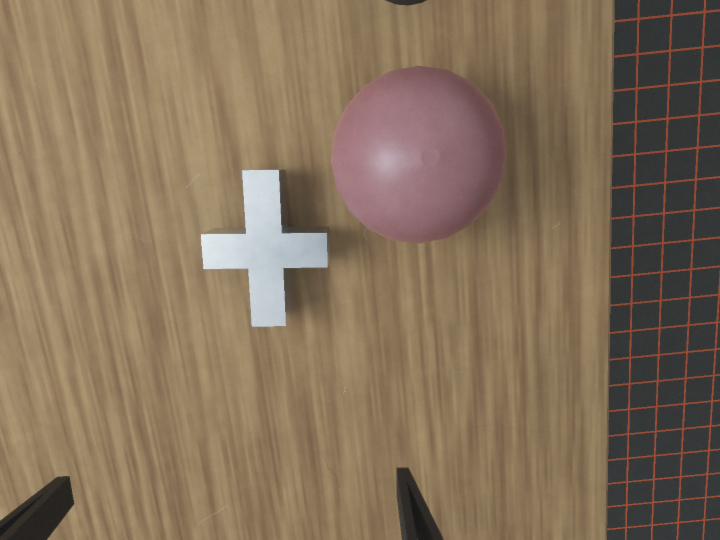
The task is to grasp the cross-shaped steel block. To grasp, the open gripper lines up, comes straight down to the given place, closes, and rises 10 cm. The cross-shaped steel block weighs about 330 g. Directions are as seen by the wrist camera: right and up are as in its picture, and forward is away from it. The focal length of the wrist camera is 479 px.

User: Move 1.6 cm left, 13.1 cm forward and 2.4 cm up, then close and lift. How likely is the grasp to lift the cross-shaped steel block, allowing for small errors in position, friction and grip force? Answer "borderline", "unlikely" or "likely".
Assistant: borderline
